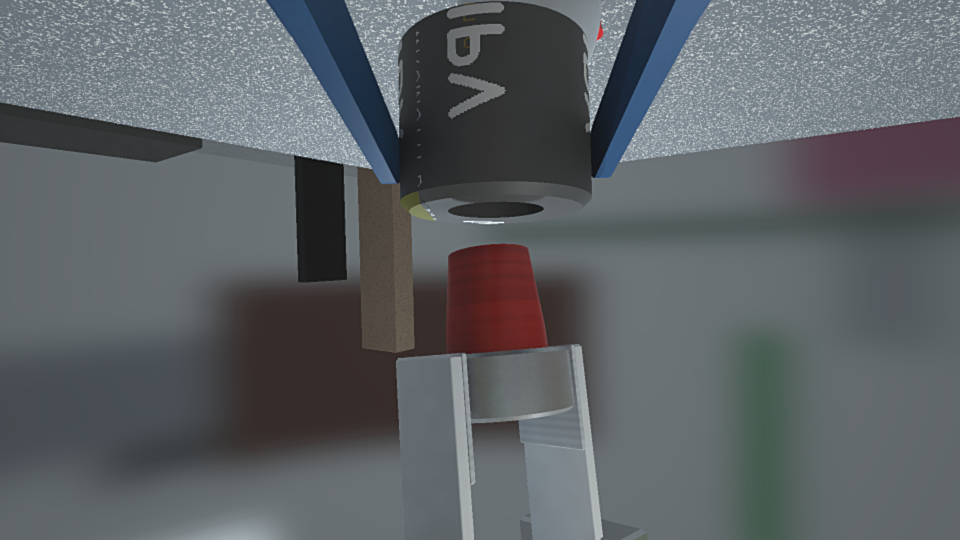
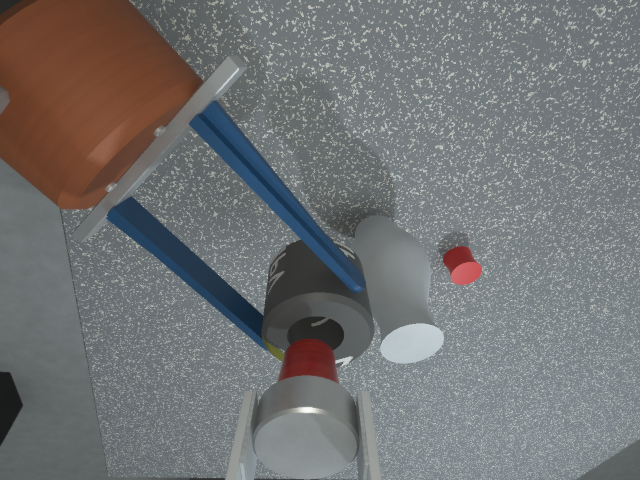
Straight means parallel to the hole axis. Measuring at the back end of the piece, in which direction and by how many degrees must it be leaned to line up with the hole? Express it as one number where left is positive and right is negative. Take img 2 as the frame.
-2°
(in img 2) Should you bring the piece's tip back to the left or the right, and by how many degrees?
The left, 2°
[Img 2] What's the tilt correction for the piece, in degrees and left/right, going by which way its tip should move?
2° left
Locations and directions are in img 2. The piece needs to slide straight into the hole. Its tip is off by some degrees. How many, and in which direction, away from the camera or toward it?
9 degrees, away from the camera.
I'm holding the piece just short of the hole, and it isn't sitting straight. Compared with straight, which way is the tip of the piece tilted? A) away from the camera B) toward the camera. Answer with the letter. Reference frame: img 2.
A
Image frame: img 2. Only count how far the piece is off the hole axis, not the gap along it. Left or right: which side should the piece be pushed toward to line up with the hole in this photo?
right
